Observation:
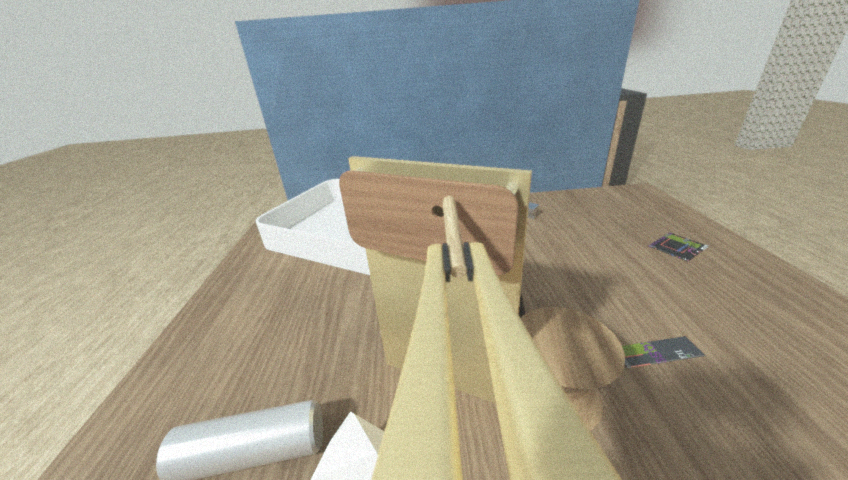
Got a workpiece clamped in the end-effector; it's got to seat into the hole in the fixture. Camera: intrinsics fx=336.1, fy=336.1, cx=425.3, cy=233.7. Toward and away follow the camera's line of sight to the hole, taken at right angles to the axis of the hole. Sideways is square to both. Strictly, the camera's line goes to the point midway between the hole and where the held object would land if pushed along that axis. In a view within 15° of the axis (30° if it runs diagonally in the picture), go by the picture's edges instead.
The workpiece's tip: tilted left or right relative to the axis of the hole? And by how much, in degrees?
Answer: 20° left

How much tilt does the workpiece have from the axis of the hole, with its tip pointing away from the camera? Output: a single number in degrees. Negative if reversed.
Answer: 16

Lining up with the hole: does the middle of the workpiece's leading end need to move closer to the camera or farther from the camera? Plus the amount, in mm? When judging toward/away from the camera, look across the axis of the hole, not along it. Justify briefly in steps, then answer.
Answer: Tip at (448, 201), hole at (437, 212)
Gap along the axis ≈ 3.9 mm
Pushed straight in, it lands at (451, 198)
Its miss has a component of 19.8 px closer to the camera
Scale that way ≈ 1.75 px/mm
Offset = 19.8 / 1.75 = 11.3 mm
So: 11.3 mm farther
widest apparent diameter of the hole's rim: 14 px
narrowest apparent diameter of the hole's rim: 12 px
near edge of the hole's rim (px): (441, 207)
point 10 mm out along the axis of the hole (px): (429, 221)
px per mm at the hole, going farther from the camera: 1.7
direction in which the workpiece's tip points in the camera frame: [0.00, -0.52, 0.85]
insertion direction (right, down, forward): [0.42, -0.47, 0.77]
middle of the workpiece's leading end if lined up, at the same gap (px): (434, 215)
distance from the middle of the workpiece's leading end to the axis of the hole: 11.3 mm
